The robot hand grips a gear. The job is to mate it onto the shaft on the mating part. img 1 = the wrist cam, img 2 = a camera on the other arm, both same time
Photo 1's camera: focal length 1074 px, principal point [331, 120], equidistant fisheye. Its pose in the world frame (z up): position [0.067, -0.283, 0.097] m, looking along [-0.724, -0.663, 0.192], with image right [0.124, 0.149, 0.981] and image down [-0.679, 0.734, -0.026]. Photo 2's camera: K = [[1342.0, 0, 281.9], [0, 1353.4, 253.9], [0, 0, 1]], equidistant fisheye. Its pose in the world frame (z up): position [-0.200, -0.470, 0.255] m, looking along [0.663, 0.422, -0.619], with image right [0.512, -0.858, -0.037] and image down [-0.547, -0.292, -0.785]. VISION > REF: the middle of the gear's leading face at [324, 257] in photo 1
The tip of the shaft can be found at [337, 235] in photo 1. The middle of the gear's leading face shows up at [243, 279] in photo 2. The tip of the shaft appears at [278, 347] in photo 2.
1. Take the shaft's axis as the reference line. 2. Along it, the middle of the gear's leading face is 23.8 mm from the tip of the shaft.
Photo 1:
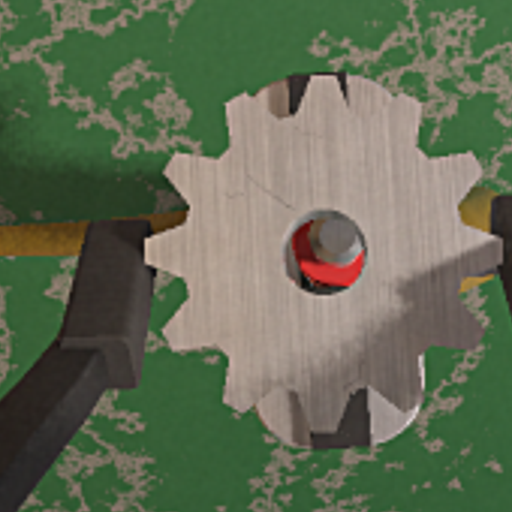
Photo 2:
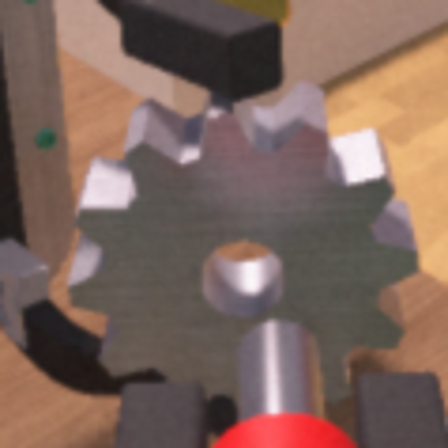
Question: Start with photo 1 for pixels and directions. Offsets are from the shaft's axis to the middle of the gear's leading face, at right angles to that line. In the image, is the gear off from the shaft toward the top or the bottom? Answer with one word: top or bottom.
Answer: bottom
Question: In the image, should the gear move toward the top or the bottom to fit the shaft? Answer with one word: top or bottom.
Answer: top
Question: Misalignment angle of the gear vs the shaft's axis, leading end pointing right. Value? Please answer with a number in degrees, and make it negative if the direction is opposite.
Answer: 0
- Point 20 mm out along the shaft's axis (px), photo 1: [338, 227]
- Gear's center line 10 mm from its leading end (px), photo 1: [323, 254]
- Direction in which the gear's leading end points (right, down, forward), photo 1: [0.00, 0.17, 0.99]
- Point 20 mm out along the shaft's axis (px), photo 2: [275, 274]
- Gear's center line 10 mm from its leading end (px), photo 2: [243, 248]
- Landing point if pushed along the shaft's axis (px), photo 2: [242, 366]
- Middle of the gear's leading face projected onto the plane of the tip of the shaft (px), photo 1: [324, 262]
